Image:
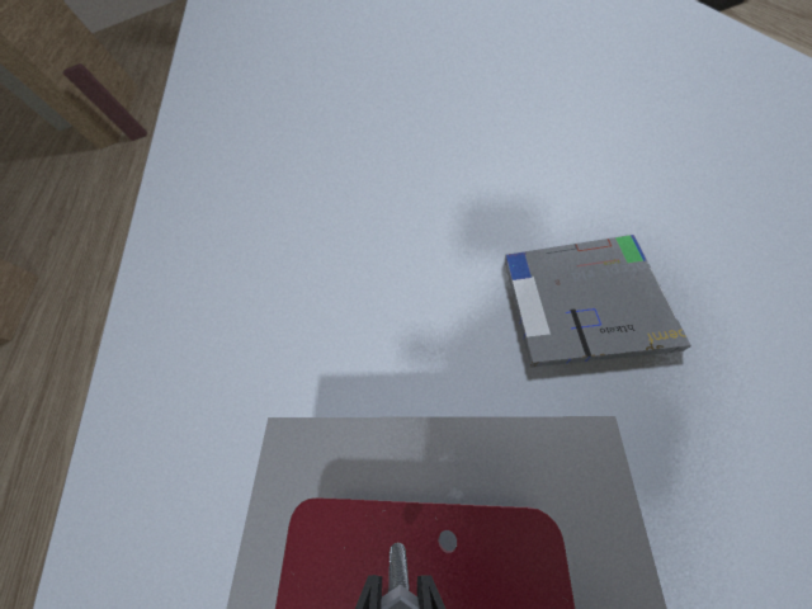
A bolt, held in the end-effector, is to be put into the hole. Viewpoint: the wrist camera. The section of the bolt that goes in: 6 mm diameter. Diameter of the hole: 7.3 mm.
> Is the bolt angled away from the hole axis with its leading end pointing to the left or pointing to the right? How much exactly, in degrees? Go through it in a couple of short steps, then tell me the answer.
Leading end at [397, 551]
30 mm back along its center line: [399, 596]
If it were straight, that would be at [374, 573]
The difference has a component of 23.9 px to the right
At about 3.49 px/mm, that's 23.9 / 3.49 = 6.8 mm
Its tail end leans asin(6.8 / 30) = 13° that way, so its leading end points to the left
=> left, 13°
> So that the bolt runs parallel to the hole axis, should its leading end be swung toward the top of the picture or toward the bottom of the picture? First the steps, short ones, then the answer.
Leading end at [397, 551]
30 mm back along its center line: [399, 596]
If it were straight, that would be at [374, 573]
The difference has a component of 22.5 px toward the bottom of the picture
At about 4.64 px/mm, that's 22.5 / 4.64 = 4.8 mm
Its tail end leans asin(4.8 / 30) = 9° that way, so its leading end points toward the top of the picture
=> down
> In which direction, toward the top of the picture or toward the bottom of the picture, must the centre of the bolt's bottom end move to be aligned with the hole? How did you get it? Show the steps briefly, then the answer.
Leading end at [397, 551], hole at [447, 541]
Gap along the axis ≈ 14.9 mm
Pushed straight in, it lands at [405, 544]
Its miss has a component of 4.4 px toward the bottom of the picture
Scale that way ≈ 3.08 px/mm
Offset = 4.4 / 3.08 = 1.4 mm
=> up
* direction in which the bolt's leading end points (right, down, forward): [-0.04, 0.32, 0.95]
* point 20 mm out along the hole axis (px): [442, 551]
